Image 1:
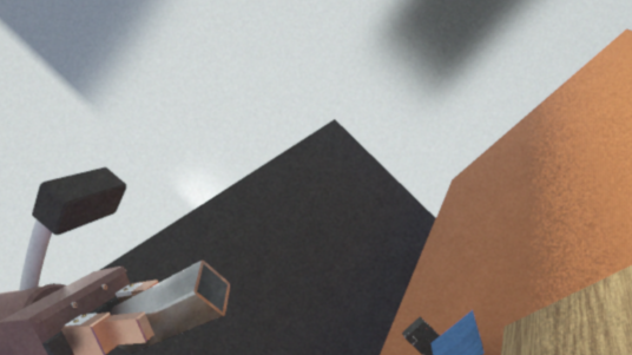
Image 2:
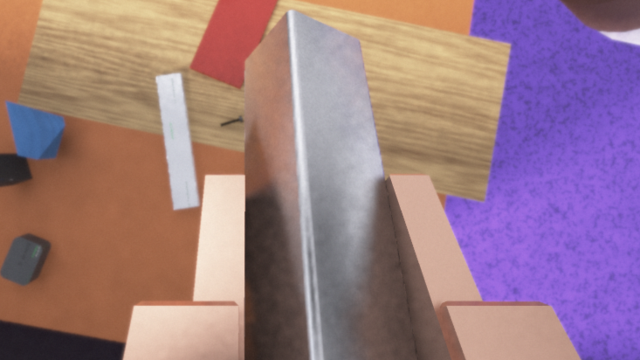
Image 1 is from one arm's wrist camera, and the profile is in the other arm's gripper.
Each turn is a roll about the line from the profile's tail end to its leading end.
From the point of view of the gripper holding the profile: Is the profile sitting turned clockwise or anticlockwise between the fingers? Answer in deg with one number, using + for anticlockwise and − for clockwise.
-28.2
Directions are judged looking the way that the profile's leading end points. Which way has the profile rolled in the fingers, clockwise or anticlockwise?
clockwise
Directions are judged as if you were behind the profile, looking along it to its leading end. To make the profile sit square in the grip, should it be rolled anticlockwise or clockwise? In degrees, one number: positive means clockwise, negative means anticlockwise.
-28.2
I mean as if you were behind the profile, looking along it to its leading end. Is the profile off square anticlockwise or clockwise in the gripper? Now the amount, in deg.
clockwise, 28.2°
